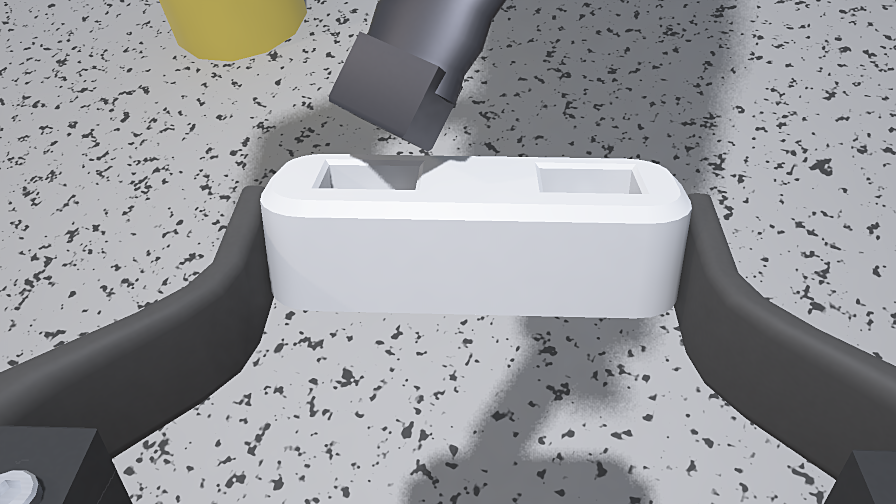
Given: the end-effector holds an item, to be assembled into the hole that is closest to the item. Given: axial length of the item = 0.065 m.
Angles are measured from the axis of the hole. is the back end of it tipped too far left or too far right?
right
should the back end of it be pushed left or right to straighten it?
left
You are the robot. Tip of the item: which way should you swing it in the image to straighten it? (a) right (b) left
a
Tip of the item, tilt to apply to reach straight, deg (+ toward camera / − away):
-20°
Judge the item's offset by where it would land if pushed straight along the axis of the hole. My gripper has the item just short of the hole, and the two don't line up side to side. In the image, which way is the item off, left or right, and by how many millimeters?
Right, 1.5 mm
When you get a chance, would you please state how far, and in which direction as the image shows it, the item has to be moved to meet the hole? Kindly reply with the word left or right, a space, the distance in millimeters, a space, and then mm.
left 1.5 mm
